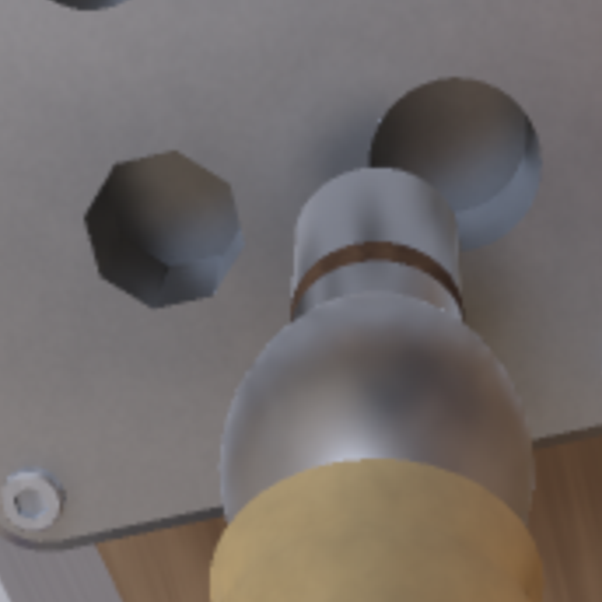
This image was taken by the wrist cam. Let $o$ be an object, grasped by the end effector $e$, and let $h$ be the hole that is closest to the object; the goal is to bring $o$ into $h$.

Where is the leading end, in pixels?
(377, 235)
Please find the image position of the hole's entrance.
(455, 165)
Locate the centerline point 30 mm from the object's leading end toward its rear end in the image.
(376, 497)
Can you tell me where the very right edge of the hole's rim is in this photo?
(541, 165)
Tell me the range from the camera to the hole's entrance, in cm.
17.1 cm
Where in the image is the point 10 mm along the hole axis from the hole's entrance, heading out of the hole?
(460, 190)
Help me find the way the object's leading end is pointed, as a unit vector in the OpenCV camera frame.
[0.00, -0.67, 0.74]
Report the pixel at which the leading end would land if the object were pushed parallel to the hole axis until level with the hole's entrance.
(375, 200)
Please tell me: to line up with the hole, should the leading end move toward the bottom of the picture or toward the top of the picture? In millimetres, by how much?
up, 2.6 mm
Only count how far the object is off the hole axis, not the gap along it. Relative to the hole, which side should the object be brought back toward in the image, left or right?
Right
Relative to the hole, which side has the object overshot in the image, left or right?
Left
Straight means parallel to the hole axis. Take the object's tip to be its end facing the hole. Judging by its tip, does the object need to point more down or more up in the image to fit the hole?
down
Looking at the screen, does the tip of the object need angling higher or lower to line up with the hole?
Lower
